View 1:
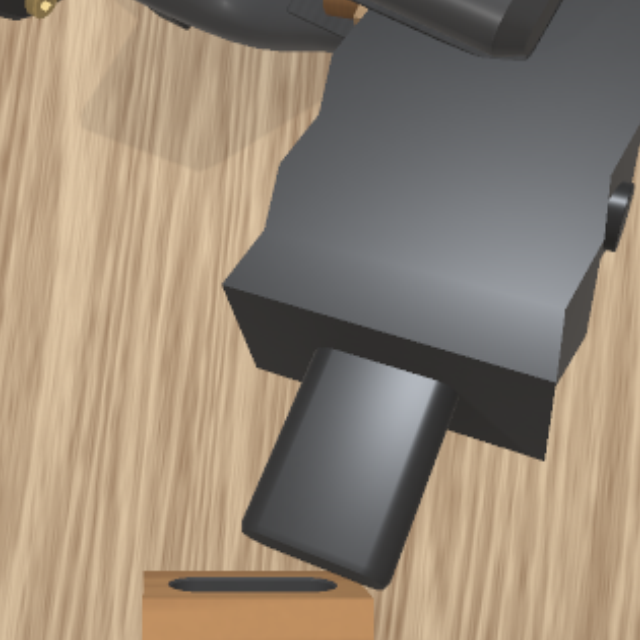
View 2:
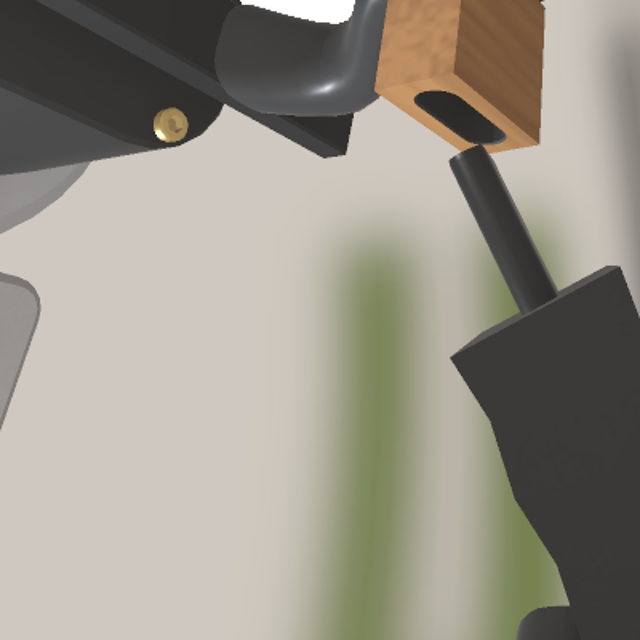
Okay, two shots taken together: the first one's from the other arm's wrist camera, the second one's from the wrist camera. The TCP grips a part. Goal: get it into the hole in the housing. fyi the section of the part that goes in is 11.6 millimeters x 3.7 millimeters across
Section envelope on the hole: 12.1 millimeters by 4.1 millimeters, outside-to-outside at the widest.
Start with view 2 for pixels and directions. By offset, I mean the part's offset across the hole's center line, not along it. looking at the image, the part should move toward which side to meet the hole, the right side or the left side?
the left side
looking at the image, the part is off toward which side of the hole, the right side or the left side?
the right side
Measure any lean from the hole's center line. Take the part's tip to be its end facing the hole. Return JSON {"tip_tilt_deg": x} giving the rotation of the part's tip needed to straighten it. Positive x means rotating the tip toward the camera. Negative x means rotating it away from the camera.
{"tip_tilt_deg": -12}
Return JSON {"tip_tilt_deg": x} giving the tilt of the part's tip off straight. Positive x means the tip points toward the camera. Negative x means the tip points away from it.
{"tip_tilt_deg": 12}
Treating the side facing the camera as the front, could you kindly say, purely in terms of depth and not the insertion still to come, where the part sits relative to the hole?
Behind it
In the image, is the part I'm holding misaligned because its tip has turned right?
No
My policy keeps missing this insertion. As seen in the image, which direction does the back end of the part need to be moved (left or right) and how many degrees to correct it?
Left, 30 degrees
